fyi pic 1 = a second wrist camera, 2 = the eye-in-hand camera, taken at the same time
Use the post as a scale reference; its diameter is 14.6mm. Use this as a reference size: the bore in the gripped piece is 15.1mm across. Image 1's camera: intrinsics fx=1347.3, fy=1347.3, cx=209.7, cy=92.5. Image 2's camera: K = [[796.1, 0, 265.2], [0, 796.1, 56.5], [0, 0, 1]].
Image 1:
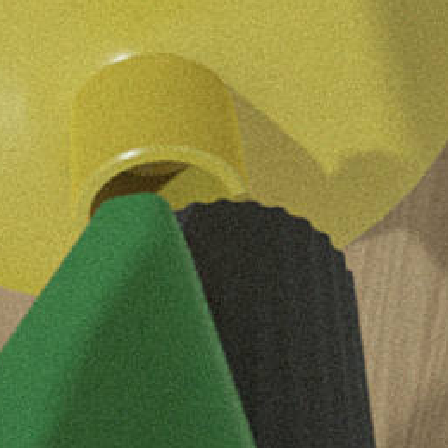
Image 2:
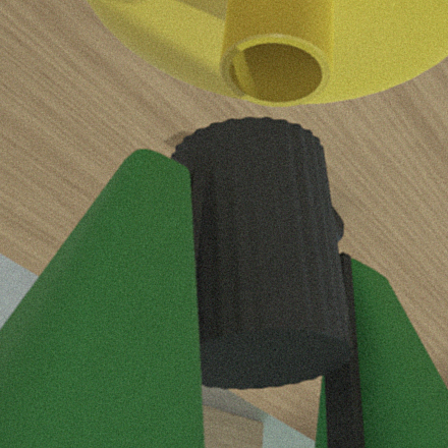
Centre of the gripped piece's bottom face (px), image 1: (229, 301)
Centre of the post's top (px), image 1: (162, 216)
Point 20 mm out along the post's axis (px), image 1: (181, 414)
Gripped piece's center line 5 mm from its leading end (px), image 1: (229, 347)
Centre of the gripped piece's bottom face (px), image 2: (247, 160)
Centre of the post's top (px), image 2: (275, 73)
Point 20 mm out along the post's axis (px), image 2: (265, 211)
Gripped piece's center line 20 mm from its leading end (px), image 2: (260, 320)
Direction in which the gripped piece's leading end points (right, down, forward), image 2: [-0.08, -0.78, 0.62]
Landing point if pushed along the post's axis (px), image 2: (254, 89)
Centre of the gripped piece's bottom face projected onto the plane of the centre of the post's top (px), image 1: (214, 200)
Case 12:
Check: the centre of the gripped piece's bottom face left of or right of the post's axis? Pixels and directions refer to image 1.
Right
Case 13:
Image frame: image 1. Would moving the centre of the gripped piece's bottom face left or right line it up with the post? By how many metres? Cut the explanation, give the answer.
Left, 0.0044 m
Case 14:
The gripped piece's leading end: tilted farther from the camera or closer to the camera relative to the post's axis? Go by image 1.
Farther
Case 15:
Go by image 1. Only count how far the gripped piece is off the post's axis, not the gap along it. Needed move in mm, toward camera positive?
-1.0 mm
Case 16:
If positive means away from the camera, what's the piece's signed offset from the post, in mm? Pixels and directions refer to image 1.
-1.0 mm
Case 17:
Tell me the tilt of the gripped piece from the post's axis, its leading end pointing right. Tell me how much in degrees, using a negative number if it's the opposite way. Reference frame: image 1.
5
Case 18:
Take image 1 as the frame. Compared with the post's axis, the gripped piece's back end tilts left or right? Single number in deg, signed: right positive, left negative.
-5
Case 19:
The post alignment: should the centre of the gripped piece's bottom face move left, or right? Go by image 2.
Right
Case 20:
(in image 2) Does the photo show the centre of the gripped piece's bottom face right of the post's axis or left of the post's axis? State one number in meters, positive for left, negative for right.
0.0026
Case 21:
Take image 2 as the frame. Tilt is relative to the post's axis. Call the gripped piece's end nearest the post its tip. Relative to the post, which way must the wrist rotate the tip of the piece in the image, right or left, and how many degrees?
Right, 9 degrees
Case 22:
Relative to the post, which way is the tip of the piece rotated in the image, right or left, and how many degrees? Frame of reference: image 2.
Left, 9 degrees
